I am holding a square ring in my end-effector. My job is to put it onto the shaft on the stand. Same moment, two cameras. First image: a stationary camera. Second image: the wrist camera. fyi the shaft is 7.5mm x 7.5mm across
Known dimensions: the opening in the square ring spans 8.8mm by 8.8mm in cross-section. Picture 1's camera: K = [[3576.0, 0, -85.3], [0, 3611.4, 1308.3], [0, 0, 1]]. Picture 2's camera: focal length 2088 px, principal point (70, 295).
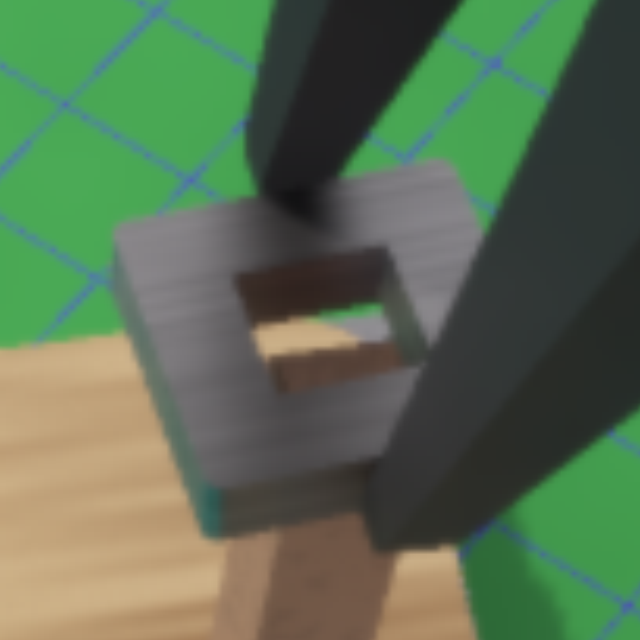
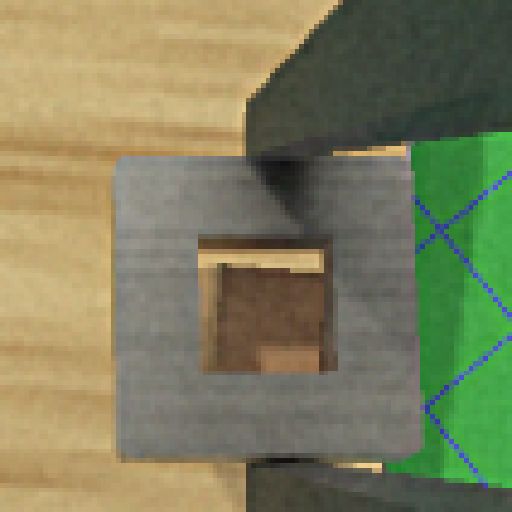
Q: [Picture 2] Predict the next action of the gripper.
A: Swing the square ring's tail end 10° down in the image, pivoting on its leading end. Twist it 5° clockwise, as seen from its tail end. Shift the square ring 1 mm right and 1 mm down in the image. Then guide it straight on.
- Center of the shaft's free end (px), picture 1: (348, 400)
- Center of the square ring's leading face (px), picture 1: (326, 377)
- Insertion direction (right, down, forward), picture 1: [-0.02, 0.32, 0.95]
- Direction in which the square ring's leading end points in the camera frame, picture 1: [0.02, 0.48, 0.88]
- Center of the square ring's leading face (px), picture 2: (257, 316)
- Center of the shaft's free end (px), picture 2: (273, 324)
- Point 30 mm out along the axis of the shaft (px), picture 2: (358, 328)
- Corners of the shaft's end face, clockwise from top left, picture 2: (229, 272), (325, 279), (317, 377), (221, 369)
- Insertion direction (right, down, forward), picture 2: [-0.05, 0.01, 1.00]
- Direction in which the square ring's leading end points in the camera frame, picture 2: [-0.05, 0.19, 0.98]
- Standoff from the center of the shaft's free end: 2 mm
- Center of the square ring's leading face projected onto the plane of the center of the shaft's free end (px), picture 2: (253, 316)
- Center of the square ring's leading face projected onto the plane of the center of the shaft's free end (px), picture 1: (321, 396)
